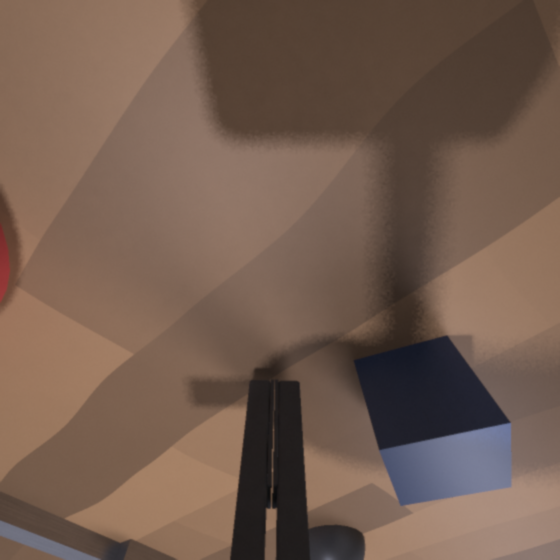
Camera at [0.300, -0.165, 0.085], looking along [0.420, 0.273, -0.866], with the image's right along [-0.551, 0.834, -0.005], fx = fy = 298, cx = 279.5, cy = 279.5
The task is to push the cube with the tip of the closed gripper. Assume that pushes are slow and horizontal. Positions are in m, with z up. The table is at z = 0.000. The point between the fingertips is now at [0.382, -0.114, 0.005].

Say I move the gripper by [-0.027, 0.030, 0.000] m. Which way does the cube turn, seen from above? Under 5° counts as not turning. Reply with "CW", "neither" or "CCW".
CW
